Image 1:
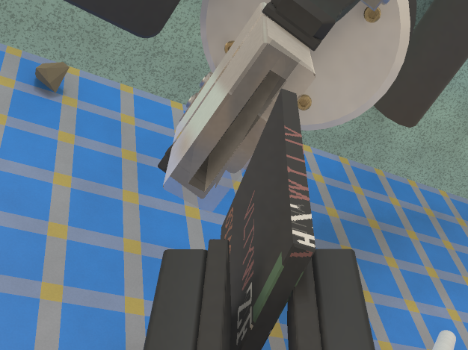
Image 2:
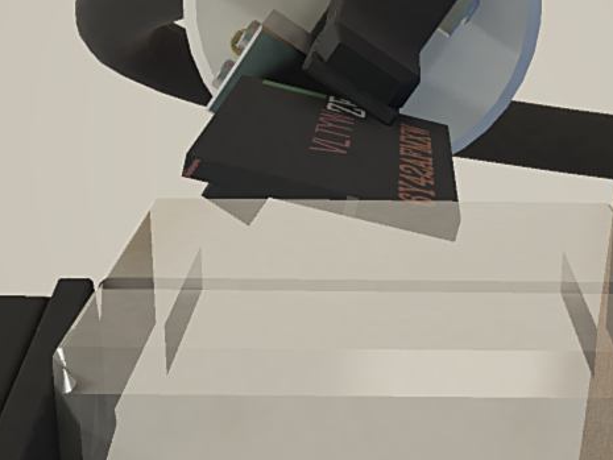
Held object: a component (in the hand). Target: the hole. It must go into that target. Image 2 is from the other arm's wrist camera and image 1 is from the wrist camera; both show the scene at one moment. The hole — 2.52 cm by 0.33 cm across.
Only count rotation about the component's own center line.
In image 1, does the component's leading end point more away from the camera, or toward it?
away

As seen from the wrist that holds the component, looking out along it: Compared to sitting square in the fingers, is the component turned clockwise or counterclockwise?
clockwise

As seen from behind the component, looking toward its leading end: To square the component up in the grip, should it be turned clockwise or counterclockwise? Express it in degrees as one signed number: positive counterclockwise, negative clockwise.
20.7

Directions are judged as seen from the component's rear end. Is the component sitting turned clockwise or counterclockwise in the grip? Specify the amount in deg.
clockwise, 20.7°

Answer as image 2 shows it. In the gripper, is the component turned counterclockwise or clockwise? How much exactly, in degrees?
counterclockwise, 20.7°
